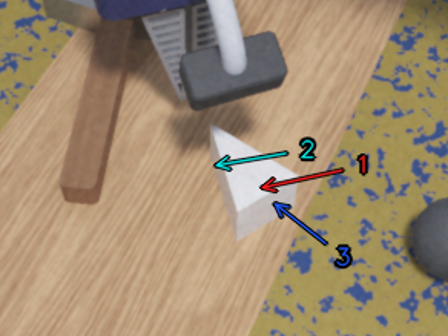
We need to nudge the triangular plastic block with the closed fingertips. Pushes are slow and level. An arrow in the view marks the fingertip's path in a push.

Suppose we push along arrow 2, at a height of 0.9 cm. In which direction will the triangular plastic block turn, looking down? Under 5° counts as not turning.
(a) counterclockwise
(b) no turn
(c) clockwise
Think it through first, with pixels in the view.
The push goes from (286, 153) to (216, 165).
In the view, it goes mostly left.
The center of mass is at (247, 185). Projected to the push's height, it's at (246, 194).
The push's line passes above the center of mass.
Pushing left, above the center of mass, turns it counterclockwise.
Answer: a
